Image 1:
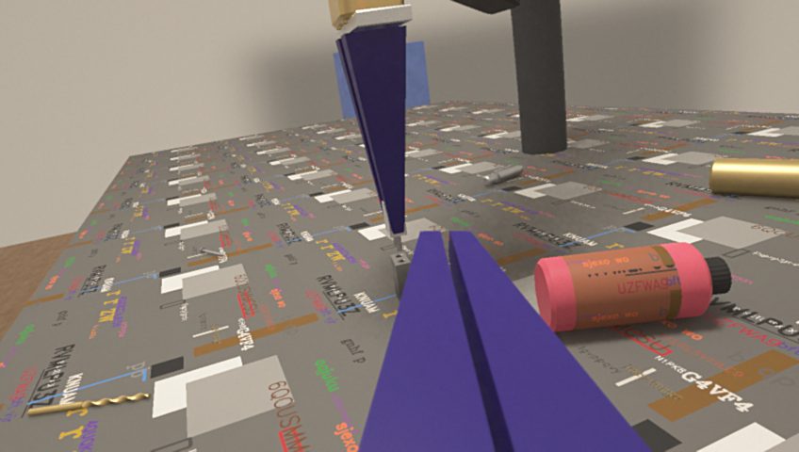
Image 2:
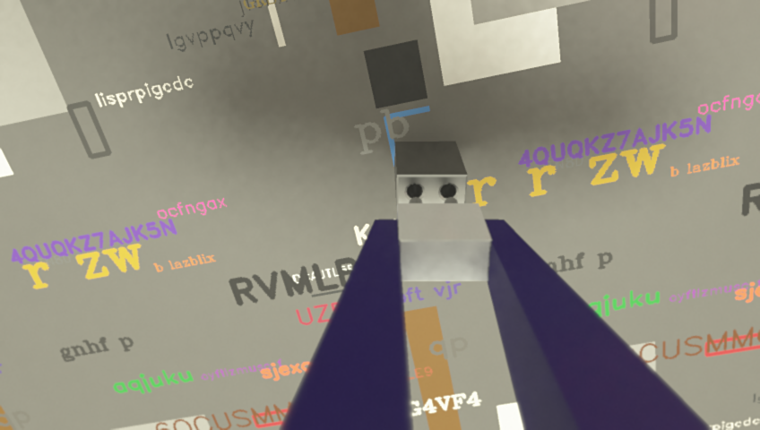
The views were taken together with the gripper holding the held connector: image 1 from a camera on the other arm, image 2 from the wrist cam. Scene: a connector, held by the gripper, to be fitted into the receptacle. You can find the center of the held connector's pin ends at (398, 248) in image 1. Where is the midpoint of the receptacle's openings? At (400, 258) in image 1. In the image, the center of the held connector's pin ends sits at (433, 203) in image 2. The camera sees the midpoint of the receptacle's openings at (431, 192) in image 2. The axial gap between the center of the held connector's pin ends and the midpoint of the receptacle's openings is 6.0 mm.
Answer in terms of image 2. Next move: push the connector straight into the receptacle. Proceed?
Yes. It's lined up and straight, so slide it straight in.
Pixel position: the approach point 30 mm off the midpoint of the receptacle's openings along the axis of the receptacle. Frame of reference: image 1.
(393, 206)
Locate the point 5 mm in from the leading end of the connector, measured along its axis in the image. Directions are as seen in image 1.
(397, 239)
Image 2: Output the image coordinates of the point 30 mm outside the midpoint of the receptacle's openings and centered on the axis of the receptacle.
(443, 255)
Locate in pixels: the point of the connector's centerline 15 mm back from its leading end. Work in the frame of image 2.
(439, 234)
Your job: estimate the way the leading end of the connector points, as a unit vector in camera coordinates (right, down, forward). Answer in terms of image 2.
[0.00, -0.42, 0.91]
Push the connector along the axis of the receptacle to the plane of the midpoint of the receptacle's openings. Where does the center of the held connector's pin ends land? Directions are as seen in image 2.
(431, 192)
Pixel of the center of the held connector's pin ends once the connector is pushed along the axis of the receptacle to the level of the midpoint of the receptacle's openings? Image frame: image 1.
(399, 258)
